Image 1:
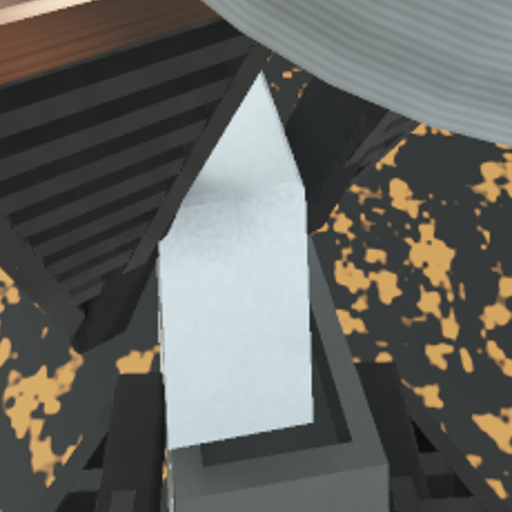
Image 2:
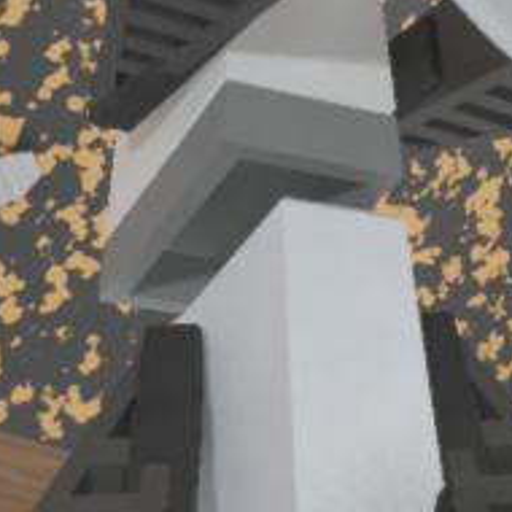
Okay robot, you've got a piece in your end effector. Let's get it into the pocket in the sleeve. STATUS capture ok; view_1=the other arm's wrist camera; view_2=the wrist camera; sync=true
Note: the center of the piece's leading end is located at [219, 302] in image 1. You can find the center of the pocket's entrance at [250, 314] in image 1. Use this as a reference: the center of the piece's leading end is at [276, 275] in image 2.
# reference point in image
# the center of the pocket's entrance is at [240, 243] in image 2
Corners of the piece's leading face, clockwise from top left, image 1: [157, 215], [250, 202], [305, 423], [174, 448]
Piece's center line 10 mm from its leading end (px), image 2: [281, 381]
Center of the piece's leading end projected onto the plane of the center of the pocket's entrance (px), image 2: [276, 242]
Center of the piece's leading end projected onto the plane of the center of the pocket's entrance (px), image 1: [220, 328]
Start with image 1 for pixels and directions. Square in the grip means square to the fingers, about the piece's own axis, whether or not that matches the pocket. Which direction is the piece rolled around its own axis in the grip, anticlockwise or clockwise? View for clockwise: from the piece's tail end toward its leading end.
Clockwise
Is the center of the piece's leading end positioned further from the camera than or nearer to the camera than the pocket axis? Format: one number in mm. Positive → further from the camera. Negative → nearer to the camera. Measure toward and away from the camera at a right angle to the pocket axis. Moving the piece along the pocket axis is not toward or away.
-2.1
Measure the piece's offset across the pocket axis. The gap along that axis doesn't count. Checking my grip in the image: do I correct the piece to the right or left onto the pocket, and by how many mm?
Right, 3.8 mm
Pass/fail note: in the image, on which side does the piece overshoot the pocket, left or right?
Left
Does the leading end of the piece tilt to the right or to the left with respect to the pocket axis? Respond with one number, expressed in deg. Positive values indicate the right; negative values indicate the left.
1
